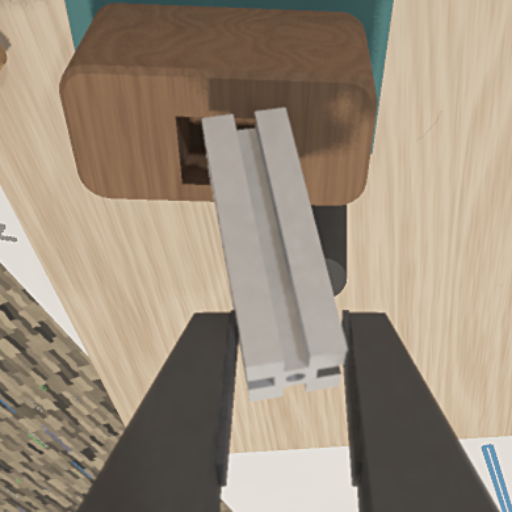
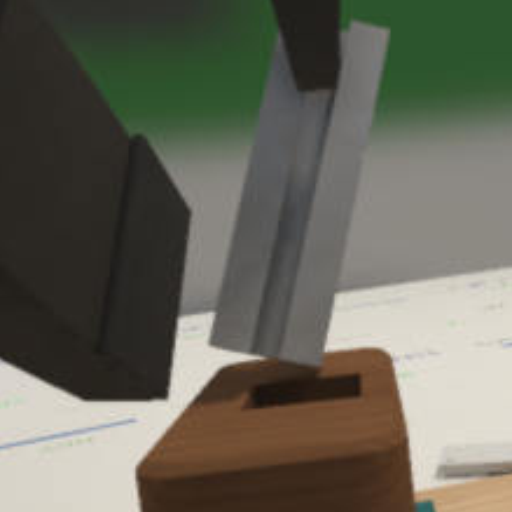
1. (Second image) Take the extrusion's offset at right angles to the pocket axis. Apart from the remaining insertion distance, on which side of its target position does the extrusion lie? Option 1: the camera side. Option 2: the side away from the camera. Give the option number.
2

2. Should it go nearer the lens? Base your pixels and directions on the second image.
Yes

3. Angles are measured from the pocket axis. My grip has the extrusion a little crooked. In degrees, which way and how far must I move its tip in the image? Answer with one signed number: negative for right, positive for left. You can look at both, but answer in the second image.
-18°

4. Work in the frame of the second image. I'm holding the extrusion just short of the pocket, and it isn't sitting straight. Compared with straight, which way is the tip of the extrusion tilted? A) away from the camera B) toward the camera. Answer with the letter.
B

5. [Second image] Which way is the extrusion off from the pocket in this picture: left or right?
left

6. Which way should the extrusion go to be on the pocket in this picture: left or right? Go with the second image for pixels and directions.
right

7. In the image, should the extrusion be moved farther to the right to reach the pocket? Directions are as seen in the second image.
Yes
